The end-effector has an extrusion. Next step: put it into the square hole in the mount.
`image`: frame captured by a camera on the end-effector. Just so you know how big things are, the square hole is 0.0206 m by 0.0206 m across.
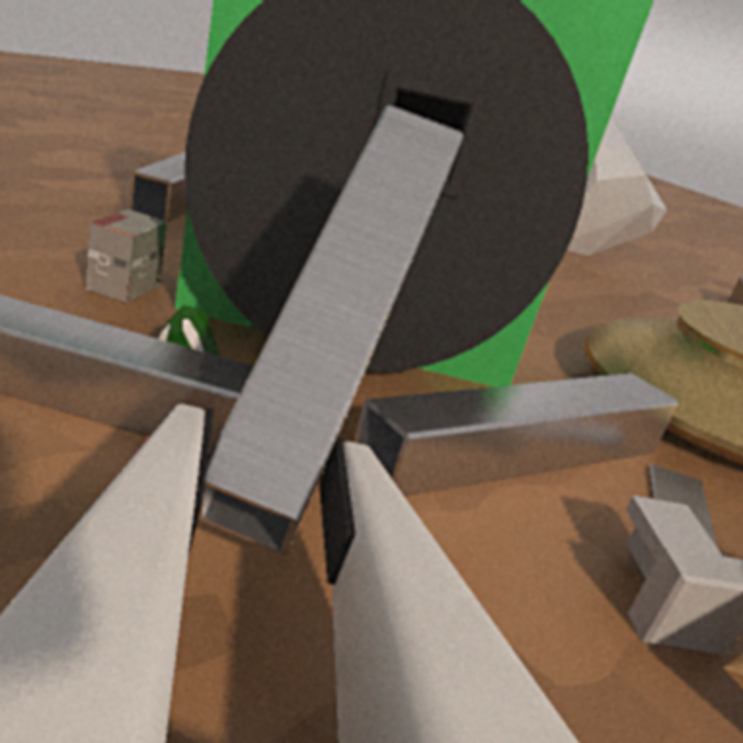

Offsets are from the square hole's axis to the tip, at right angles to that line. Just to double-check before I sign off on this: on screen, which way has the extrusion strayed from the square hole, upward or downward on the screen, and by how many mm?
Upward, 1.2 mm
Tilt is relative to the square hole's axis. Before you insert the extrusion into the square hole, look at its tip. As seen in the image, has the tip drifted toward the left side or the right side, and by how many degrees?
The right side, 13 degrees
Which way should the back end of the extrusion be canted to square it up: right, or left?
It should be canted right.
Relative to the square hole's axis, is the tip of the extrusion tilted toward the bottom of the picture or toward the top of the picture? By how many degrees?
30° up
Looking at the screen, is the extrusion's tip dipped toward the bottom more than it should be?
No
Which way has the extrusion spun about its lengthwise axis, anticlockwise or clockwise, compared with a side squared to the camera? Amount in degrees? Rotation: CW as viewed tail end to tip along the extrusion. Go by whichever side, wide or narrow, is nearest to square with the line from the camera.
5° anticlockwise
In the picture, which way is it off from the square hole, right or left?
left
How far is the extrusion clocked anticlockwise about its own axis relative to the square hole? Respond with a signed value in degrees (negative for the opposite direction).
-5
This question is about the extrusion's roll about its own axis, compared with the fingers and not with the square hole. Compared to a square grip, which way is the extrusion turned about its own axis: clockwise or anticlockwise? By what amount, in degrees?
7° anticlockwise
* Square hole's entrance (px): (423, 136)
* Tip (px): (413, 151)
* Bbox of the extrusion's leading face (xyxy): [367, 103, 464, 195]
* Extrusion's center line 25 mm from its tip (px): (381, 222)
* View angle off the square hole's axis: 8°
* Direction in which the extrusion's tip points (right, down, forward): [0.38, -0.82, 0.43]
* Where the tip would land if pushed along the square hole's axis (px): (417, 132)
